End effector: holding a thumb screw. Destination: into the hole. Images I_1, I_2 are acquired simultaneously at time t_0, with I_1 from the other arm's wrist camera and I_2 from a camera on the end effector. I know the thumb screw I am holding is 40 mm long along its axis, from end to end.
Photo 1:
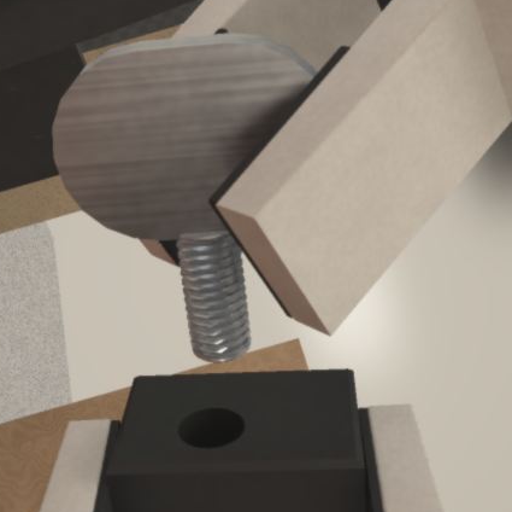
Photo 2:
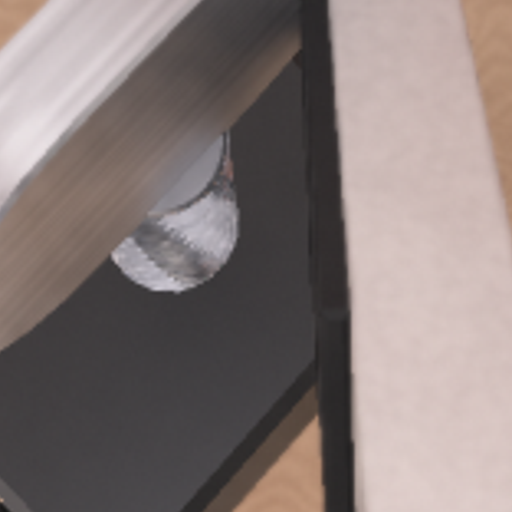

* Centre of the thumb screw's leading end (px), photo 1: [221, 347]
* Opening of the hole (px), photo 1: [211, 427]
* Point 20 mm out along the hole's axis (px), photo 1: [196, 292]
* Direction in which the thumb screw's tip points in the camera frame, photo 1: [0.10, 0.88, 0.46]
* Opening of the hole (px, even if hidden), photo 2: [161, 196]
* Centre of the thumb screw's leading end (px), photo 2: [170, 224]
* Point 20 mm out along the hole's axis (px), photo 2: [142, 116]
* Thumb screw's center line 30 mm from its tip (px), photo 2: [136, 67]
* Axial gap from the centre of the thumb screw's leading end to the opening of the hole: 10 mm
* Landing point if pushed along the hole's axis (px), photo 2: [178, 258]
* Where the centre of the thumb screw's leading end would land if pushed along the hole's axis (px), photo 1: [228, 412]
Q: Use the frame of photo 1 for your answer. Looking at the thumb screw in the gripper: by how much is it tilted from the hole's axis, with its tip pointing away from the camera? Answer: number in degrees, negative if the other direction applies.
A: 1
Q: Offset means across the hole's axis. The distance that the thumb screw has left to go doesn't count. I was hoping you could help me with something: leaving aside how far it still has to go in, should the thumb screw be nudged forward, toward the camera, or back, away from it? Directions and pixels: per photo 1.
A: forward
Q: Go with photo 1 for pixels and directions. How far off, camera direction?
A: 3 mm too far from the camera.
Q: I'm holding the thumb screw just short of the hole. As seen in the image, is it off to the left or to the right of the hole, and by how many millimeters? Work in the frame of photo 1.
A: To the right, 2 mm
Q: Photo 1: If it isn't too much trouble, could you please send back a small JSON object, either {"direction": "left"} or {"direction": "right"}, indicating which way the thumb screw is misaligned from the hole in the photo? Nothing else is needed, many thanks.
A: {"direction": "right"}
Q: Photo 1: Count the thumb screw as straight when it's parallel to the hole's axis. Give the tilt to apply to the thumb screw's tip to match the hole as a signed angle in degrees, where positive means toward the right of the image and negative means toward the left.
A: -2°
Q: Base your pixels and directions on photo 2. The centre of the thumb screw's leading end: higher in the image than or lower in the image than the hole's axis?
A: Lower
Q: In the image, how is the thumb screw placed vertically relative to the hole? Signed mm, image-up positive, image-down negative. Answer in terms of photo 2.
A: -4 mm
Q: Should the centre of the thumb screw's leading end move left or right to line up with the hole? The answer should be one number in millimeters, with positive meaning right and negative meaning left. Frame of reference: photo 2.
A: -1
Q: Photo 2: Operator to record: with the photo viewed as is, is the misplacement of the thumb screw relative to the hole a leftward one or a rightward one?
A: Rightward
